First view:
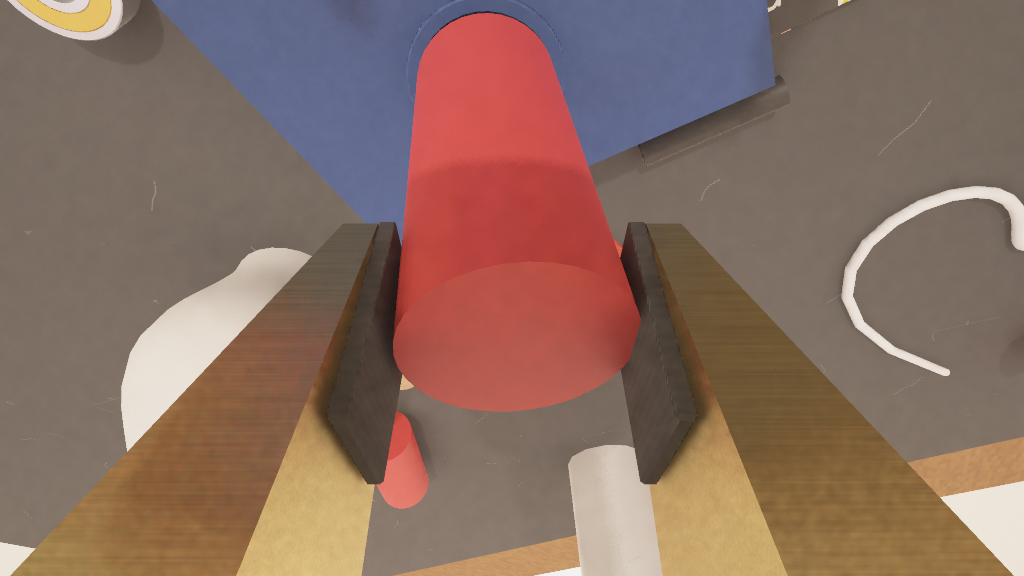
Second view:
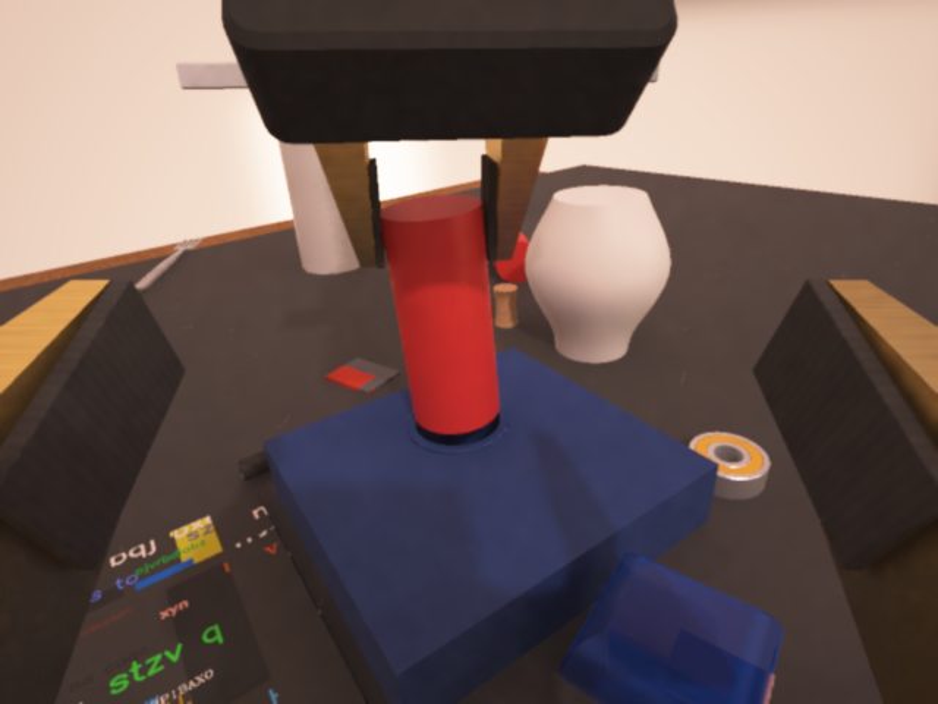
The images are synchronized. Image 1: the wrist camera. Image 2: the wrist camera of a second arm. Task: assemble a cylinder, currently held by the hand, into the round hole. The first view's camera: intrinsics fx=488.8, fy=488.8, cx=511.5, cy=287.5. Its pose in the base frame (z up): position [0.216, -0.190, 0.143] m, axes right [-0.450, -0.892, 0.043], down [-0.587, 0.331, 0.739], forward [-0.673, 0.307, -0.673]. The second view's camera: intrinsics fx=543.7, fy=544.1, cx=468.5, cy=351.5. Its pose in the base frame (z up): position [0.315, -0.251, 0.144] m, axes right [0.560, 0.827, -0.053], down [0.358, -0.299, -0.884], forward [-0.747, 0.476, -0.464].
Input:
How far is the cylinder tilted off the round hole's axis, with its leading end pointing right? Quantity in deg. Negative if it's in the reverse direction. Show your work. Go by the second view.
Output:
Leading end at (457, 407)
50 mm back along its center line: (440, 280)
If it were straight, that would be at (447, 279)
The difference has a component of 7.2 px left
At about 3.08 px/mm, that's 7.2 / 3.08 = 2.3 mm
Its tail end leans asin(2.3 / 50) = 3° that way, so its leading end points right
Answer: 3
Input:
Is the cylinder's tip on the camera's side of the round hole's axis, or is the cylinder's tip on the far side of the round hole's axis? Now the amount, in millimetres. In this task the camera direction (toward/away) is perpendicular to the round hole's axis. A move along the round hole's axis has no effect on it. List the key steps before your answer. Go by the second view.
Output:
The second view: leading end at (457, 407), round hole at (457, 419)
The first view: leading end at (486, 87), round hole at (487, 83)
Let g be the gap along the axis, d the offset away from the second view's camera, and s the offset to the right in the second view
s ≈ 0.2 mm
In the second view it looks 4.2 mm out along the axis: 0.82 g + 0.57 d = 4.2
In the first view it looks 0.8 mm out along the axis: 0.42 g + 0.91 d - 0.04 s = 0.8
Solving: g = 6.6 mm, d = -2.2 mm
Answer: camera's side, 2.2 mm
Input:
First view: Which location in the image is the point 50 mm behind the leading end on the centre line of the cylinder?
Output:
(504, 228)
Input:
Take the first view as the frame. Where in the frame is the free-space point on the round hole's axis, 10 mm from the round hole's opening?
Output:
(487, 103)
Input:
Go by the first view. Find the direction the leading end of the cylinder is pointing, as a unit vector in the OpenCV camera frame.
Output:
[-0.09, -0.73, 0.68]
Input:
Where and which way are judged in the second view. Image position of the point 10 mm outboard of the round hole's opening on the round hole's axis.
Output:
(455, 397)
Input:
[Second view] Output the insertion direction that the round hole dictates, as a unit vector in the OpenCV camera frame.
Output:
[0.05, 0.88, 0.46]
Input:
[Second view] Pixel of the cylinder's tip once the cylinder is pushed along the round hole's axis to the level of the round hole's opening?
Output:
(458, 422)
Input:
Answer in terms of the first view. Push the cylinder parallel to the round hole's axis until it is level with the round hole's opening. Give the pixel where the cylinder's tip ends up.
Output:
(486, 74)
